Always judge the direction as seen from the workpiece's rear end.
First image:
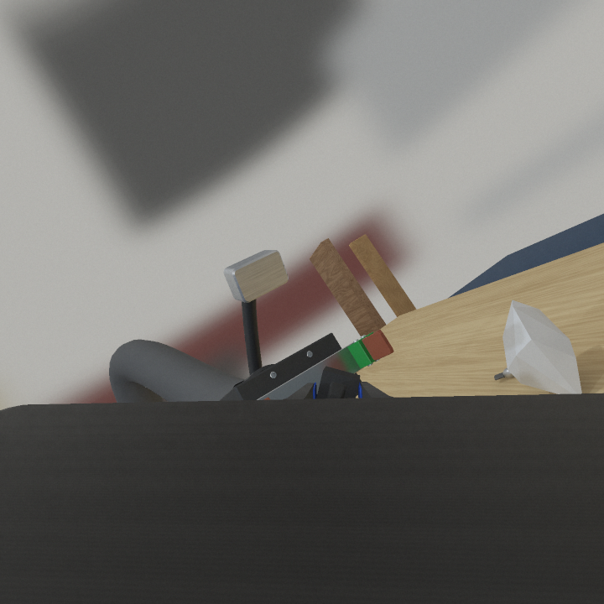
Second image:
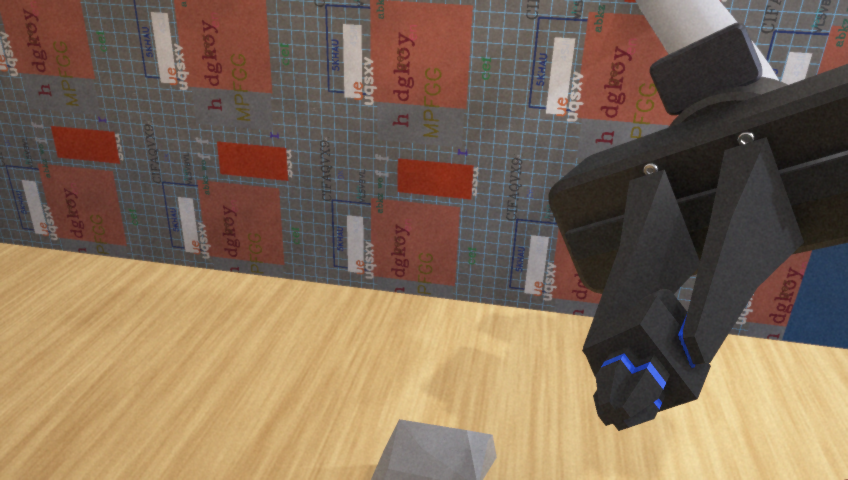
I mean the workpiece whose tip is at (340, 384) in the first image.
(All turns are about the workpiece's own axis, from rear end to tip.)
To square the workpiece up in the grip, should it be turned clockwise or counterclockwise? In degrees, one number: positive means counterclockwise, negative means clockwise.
16
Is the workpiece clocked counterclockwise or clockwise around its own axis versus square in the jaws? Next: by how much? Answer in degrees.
Clockwise, 16°
